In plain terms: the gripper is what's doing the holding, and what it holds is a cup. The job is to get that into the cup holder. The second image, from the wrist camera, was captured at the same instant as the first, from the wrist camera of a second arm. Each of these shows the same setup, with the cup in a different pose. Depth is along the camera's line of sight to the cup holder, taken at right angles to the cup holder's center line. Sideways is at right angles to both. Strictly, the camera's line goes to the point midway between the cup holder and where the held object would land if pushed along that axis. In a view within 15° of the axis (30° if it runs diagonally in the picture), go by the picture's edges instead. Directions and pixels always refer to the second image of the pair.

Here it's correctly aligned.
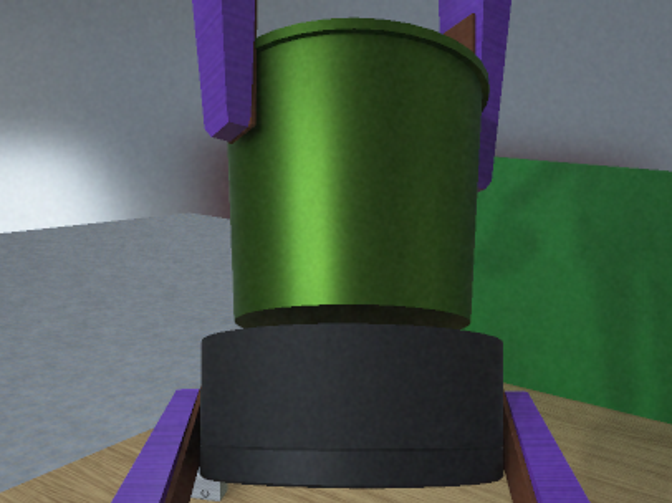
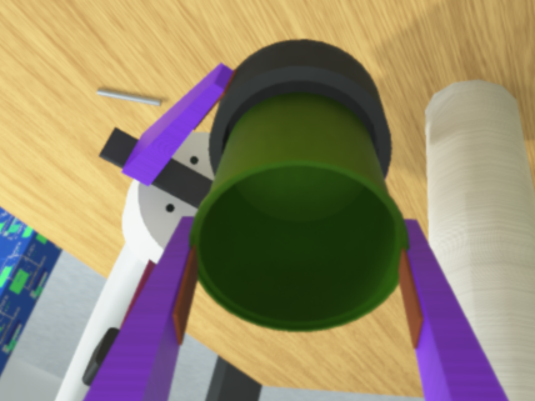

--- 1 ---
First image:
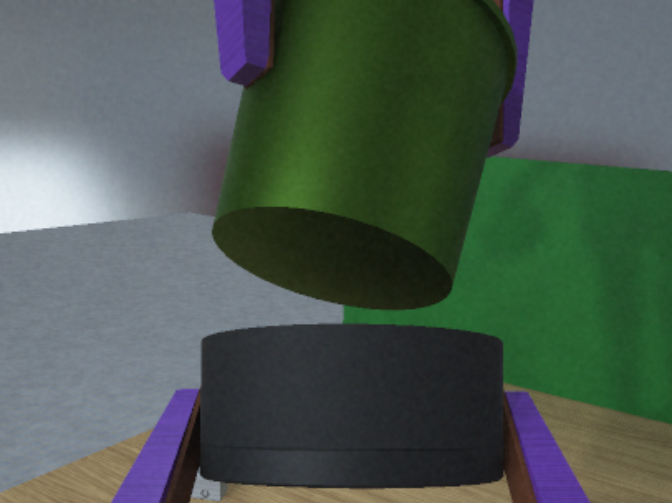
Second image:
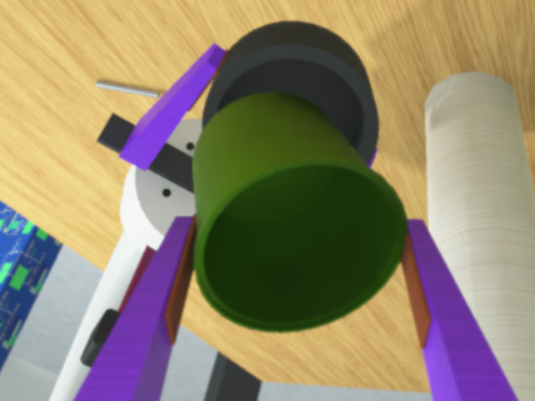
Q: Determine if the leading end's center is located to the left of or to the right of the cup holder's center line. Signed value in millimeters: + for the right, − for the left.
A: -7.1
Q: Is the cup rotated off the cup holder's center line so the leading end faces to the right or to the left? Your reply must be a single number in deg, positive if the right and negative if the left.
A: -14.4
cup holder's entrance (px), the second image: [290, 133]
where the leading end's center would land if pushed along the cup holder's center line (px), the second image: [270, 141]

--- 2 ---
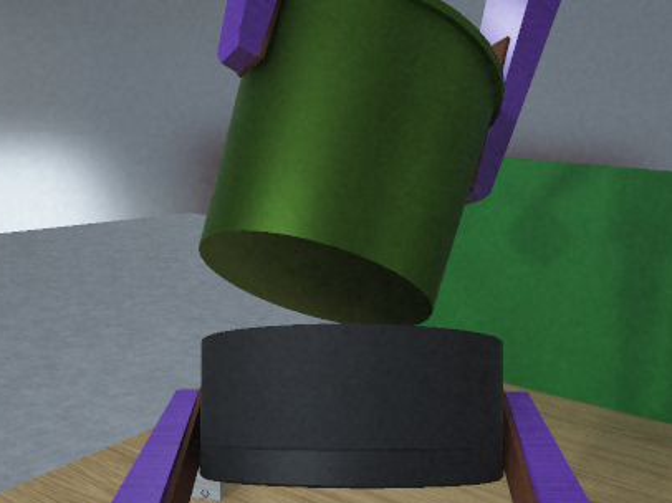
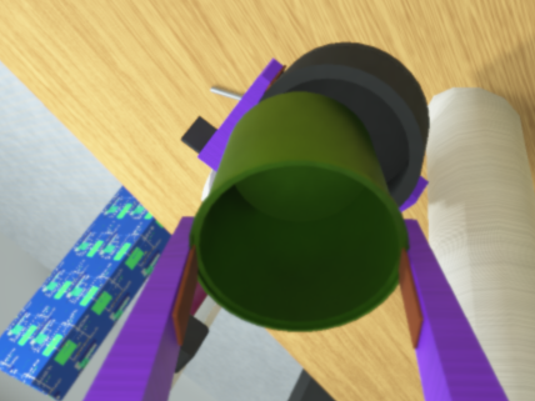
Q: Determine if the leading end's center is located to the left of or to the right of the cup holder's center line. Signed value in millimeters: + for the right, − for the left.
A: -8.3
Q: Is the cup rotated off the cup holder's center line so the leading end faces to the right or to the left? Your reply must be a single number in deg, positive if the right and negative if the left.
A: -14.9
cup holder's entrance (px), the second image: [332, 153]
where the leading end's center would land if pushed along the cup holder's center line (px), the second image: [309, 147]

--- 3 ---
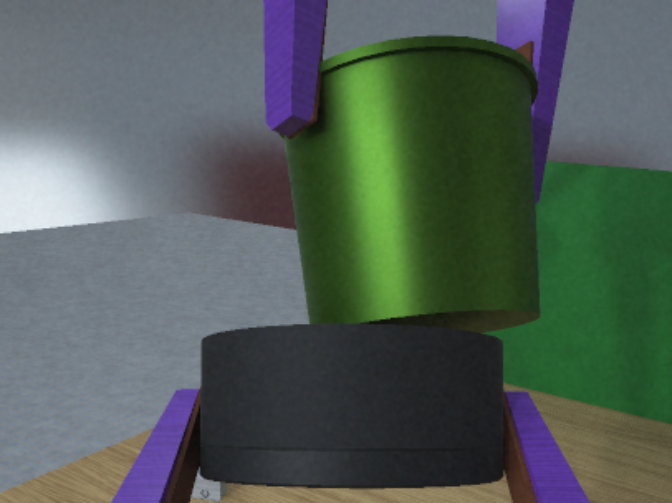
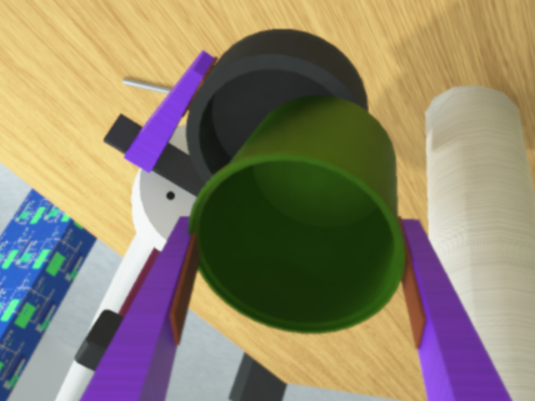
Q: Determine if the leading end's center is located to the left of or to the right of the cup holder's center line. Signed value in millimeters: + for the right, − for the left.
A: +16.8
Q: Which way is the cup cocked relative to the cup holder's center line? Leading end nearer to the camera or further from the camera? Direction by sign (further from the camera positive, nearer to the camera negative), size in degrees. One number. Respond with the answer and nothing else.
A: +1.3
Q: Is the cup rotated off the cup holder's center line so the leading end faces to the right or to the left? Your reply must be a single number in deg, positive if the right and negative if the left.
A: +5.3
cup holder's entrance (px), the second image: [276, 146]
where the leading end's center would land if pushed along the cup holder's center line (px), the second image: [322, 160]

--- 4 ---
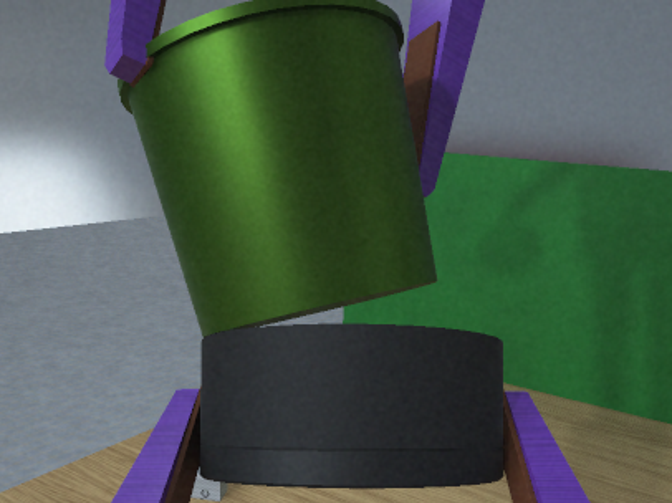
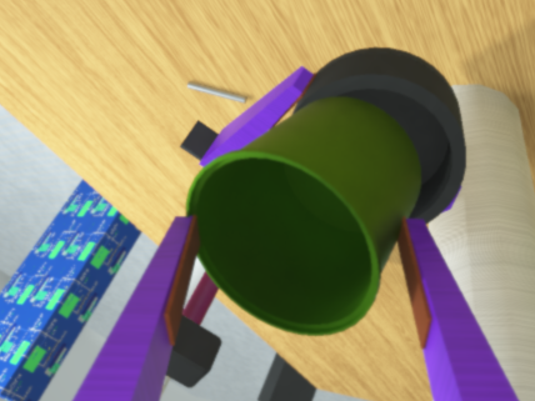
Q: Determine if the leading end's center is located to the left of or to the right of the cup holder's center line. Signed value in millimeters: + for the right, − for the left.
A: -7.4
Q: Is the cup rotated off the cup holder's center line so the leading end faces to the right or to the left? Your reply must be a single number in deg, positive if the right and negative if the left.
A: +16.2
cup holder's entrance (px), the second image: [370, 164]
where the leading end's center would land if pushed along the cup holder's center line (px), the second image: [349, 159]
